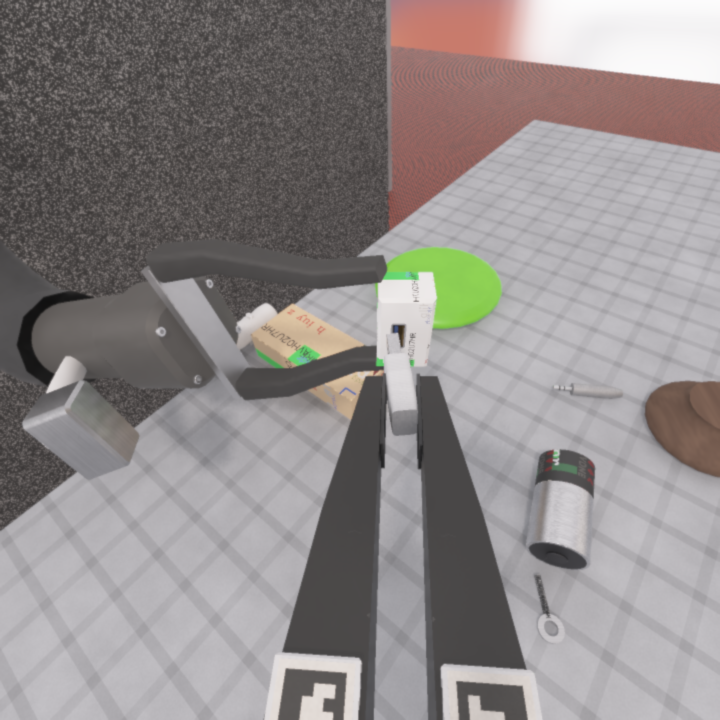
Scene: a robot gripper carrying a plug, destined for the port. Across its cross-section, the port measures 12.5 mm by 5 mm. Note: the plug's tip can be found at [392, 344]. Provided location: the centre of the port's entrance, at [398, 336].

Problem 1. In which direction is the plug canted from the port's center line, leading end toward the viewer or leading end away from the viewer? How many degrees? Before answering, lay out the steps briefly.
If it were straight, the plug would be seen about 43° from end-on
It's seen about 44° from end-on
Its tail end leans 44 - 43 = 1° away from the viewer, so its leading end points toward the viewer
Final answer: 1° toward

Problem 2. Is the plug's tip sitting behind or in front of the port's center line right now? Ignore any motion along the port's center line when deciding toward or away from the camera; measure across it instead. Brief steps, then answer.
Leading end at [392, 344], port at [398, 336]
Gap along the axis ≈ 10.7 mm
Pushed straight in, it lands at [391, 326]
Its miss has a component of 9.9 px toward the viewer
Scale that way ≈ 1.82 px/mm
Offset = 9.9 / 1.82 = 5.4 mm
Final answer: In front

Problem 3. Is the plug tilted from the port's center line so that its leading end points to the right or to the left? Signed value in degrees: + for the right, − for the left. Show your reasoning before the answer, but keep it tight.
Leading end at [392, 344]
30 mm back along its center line: [402, 404]
If it were straight, that would be at [394, 404]
The difference has a component of 7.9 px to the right
At about 2.95 px/mm, that's 7.9 / 2.95 = 2.7 mm
Its tail end leans asin(2.7 / 30) = 5° that way, so its leading end points to the left
Final answer: -5

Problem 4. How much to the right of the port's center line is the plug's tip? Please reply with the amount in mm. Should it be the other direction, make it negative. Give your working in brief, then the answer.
Leading end at [392, 344], port at [398, 336]
Gap along the axis ≈ 10.7 mm
Pushed straight in, it lands at [391, 326]
Its miss has a component of 5.9 px to the left
Scale that way ≈ 2.43 px/mm
Offset = 5.9 / 2.43 = 2.4 mm
Final answer: -2.4

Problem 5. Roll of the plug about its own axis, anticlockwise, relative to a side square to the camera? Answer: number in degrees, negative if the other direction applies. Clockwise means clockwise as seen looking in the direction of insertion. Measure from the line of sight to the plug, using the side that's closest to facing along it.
-6

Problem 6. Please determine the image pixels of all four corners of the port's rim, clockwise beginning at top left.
[392, 324], [404, 324], [403, 347], [391, 347]

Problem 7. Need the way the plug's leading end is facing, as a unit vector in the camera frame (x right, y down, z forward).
[-0.06, -0.71, 0.70]

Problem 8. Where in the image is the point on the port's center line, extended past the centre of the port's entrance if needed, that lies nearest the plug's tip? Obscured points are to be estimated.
[398, 354]

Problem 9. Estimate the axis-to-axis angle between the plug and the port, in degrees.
5
